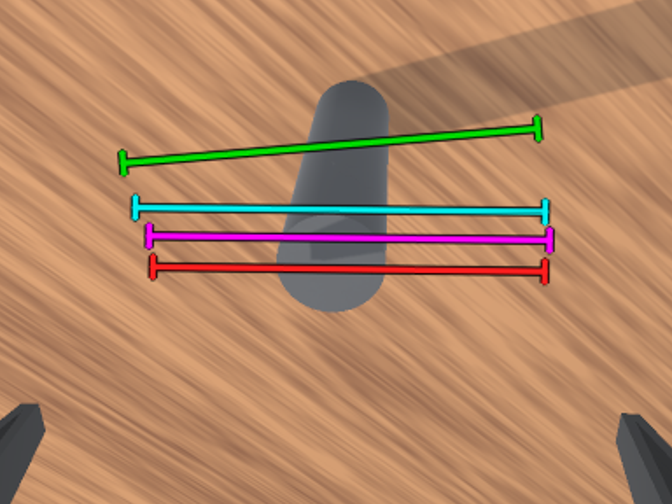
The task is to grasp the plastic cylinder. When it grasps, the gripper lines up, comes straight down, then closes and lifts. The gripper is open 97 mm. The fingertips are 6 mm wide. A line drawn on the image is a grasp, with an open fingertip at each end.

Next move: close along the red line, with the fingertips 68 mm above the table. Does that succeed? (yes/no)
no
